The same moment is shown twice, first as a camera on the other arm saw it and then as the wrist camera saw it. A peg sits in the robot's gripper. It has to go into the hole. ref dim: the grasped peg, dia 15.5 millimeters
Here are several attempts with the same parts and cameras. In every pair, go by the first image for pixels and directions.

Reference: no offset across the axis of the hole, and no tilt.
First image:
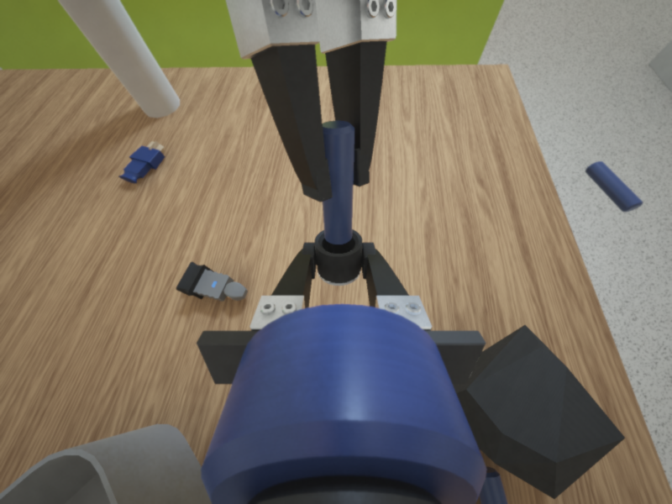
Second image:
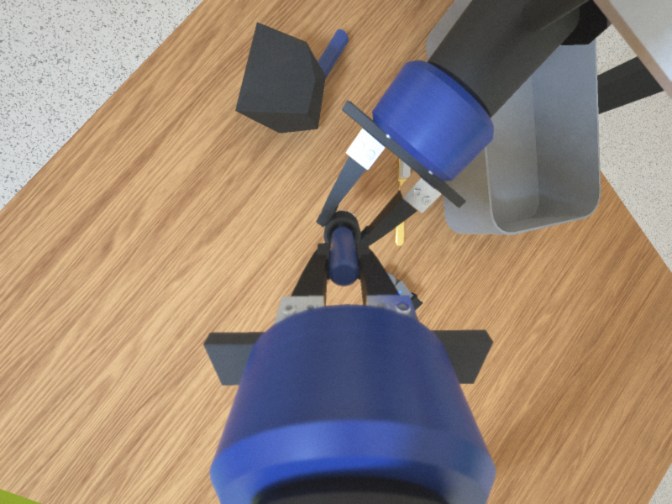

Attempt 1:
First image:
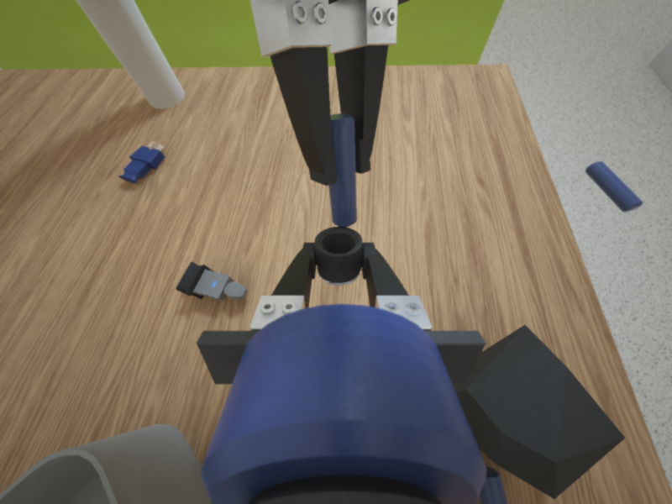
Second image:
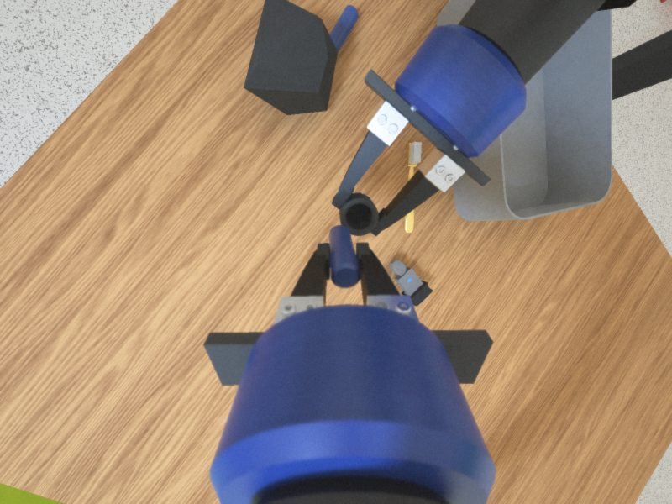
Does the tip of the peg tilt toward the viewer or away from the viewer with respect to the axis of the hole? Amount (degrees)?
Toward, 1°
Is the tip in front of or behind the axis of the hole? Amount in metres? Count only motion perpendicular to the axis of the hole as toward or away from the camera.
Behind, 0.018 m
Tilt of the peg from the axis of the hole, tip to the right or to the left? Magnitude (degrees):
Right, 3°
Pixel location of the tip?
(344,221)
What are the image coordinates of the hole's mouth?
(338,240)
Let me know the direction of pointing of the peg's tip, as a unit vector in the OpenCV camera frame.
[0.08, 0.76, 0.65]

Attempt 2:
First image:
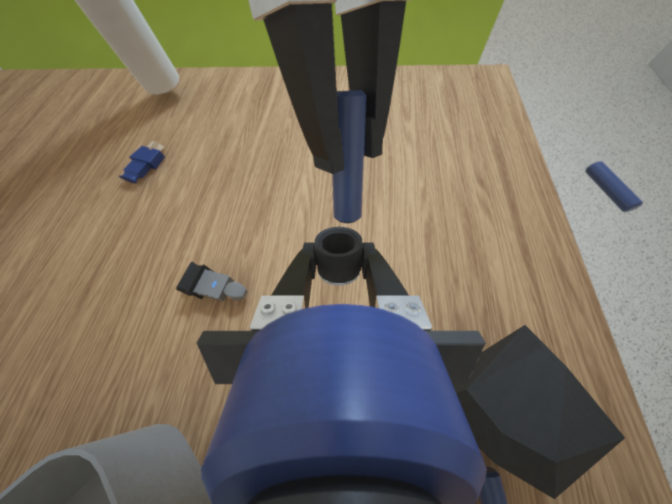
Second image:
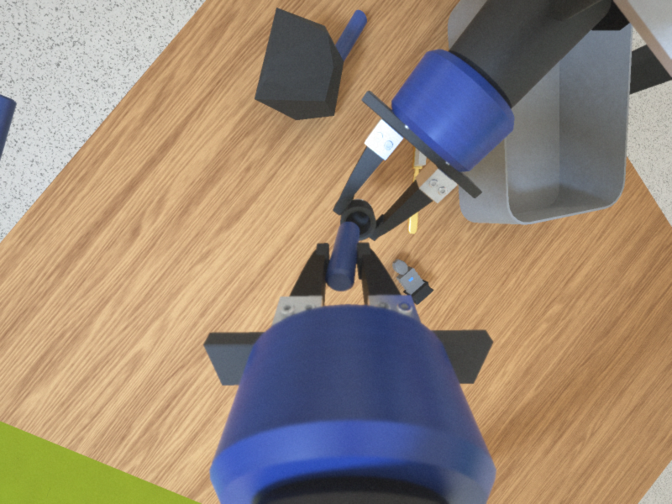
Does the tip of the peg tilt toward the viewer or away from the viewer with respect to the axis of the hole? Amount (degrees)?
Toward, 7°
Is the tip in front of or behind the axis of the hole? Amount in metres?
Behind, 0.004 m
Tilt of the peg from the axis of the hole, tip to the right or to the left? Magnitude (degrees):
0°
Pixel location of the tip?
(347,218)
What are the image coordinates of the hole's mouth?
(338,240)
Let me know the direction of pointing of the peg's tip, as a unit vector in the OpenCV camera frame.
[0.02, 0.83, 0.55]

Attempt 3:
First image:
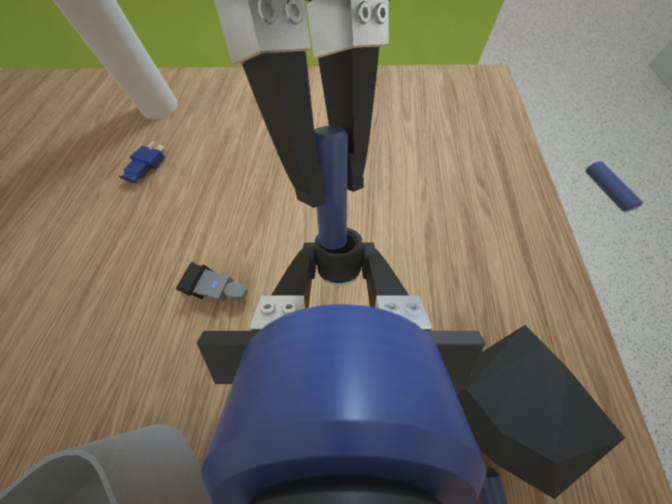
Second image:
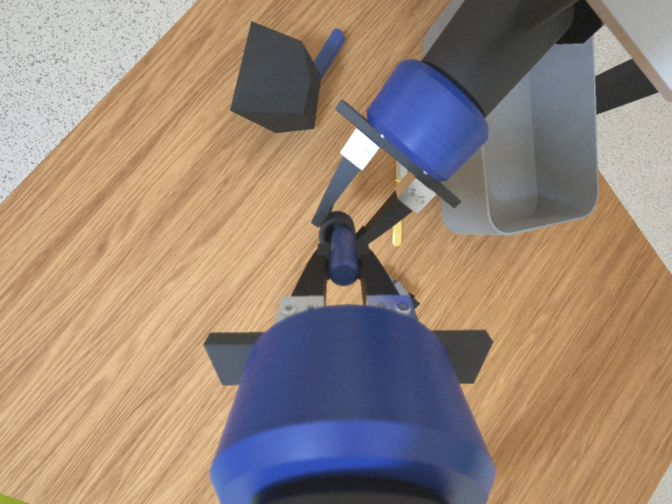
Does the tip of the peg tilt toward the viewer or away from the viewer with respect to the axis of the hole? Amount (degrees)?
0°
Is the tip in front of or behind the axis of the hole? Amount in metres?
In front, 0.002 m
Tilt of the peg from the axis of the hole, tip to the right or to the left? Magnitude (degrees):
0°
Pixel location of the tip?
(333,242)
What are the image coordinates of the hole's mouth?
(338,240)
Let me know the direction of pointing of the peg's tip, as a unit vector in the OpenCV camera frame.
[0.02, 0.75, 0.66]

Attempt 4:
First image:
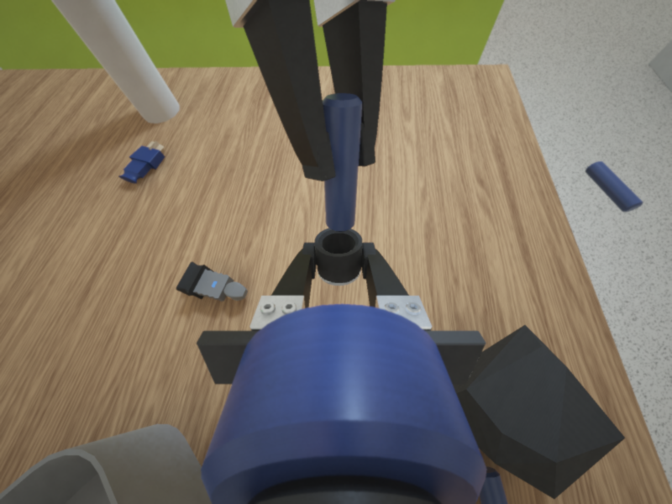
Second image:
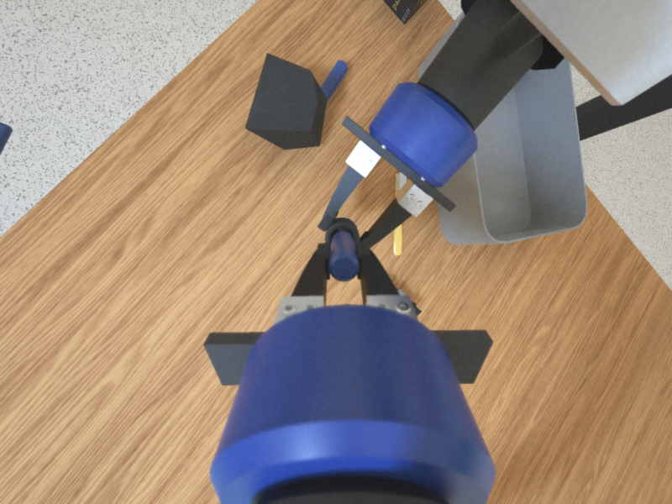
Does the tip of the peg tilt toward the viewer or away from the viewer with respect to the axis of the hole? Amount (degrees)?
Away, 2°
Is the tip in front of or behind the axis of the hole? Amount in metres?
In front, 0.001 m
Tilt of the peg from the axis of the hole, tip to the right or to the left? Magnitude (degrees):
Left, 1°
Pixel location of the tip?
(340,224)
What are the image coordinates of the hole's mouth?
(338,240)
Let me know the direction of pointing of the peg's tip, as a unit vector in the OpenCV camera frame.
[0.00, 0.73, 0.68]

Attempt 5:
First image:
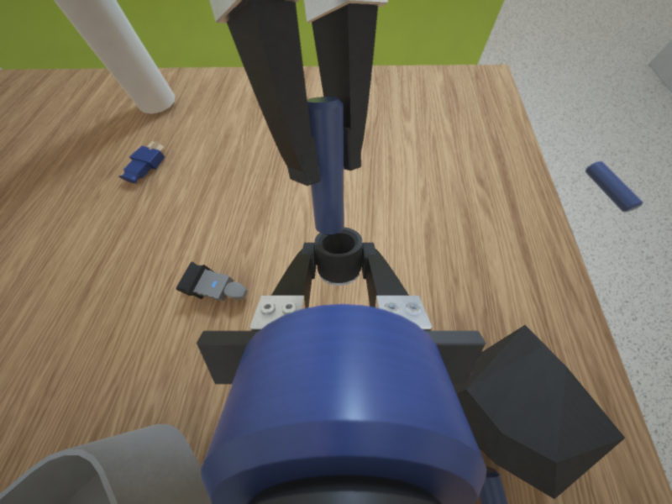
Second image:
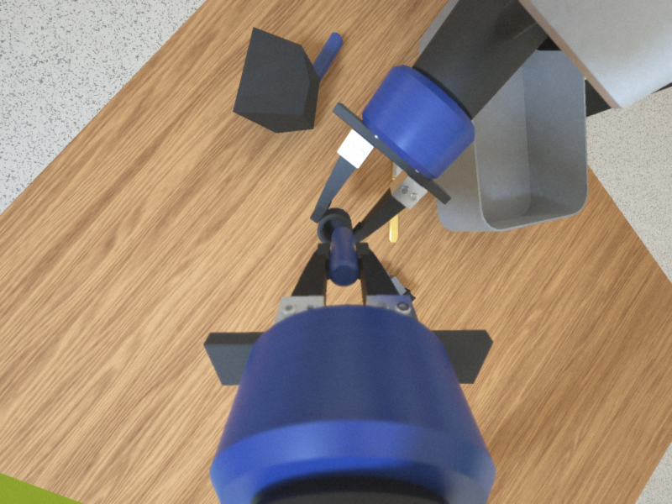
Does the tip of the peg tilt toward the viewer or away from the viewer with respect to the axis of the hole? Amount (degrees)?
0°
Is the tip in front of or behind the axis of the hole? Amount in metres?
In front, 0.003 m
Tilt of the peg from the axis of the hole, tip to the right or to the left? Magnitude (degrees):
0°
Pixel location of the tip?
(329,228)
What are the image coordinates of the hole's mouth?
(338,240)
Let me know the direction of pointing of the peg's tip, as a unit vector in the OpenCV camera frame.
[0.03, 0.76, 0.65]
